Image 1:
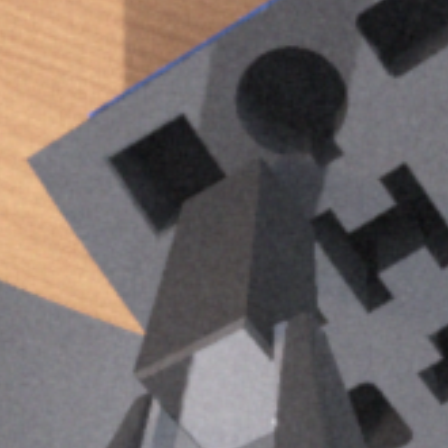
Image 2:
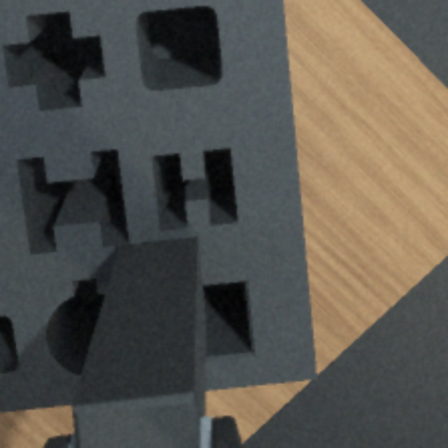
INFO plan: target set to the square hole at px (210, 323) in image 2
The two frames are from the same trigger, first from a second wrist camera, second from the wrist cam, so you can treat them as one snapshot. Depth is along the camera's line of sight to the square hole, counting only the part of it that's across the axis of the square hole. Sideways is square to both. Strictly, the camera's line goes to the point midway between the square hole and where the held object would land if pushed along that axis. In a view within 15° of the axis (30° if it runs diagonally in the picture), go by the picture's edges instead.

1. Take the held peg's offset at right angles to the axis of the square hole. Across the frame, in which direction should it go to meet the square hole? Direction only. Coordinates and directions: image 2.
right
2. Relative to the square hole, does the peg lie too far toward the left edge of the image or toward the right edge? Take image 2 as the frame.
It lies too far toward the left edge.
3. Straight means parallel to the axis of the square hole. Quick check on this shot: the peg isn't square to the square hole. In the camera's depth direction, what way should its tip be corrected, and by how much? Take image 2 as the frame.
Toward the camera, 8°
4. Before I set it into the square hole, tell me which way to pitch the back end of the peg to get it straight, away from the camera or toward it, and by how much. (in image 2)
Away from the camera by 8°
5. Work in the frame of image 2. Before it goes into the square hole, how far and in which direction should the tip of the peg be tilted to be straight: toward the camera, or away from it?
8° toward the camera
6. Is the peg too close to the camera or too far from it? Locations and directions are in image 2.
Too close
